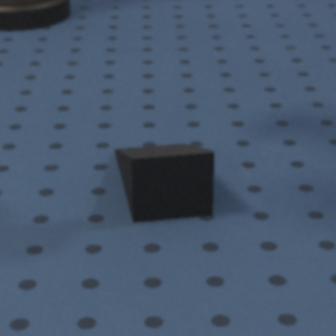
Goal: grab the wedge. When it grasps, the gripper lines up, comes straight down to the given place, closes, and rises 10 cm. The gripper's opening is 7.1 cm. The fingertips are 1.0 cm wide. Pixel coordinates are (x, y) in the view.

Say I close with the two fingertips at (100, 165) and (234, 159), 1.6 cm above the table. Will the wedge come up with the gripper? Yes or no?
Yes
